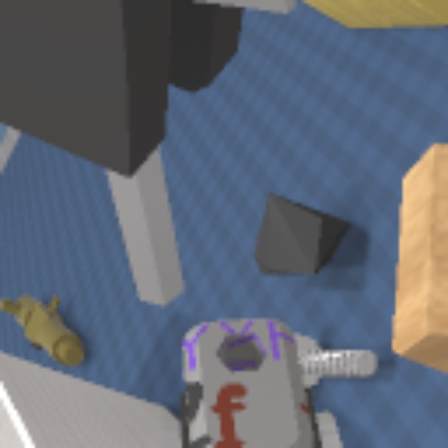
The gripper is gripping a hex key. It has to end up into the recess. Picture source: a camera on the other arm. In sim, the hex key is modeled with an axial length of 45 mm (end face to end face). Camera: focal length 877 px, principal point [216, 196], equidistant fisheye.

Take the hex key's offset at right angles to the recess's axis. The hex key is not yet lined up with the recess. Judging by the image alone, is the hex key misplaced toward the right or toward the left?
Toward the left
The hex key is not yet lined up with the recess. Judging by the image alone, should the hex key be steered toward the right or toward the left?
Toward the right
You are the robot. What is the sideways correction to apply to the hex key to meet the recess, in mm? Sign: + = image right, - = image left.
+9.0 mm
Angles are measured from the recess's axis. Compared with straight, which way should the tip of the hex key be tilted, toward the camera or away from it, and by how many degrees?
Toward the camera, 8°
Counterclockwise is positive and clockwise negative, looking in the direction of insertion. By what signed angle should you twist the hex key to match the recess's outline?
+22°
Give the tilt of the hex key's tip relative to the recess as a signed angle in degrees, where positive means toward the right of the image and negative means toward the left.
+4°
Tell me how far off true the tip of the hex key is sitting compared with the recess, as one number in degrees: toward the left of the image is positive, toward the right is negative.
-4°
